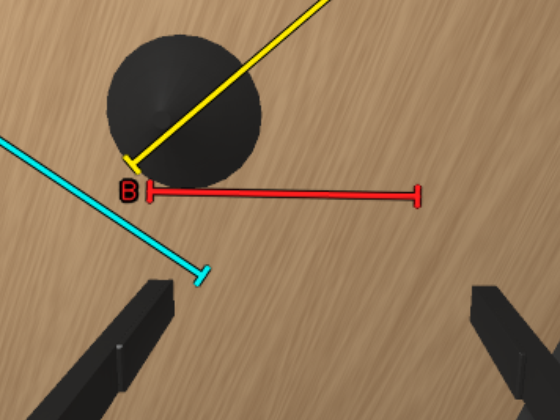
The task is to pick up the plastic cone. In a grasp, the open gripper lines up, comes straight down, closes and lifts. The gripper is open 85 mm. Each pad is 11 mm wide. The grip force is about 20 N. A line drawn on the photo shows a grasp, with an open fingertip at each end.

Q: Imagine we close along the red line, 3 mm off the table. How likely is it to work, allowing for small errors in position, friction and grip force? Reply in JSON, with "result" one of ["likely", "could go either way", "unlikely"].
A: {"result": "unlikely"}
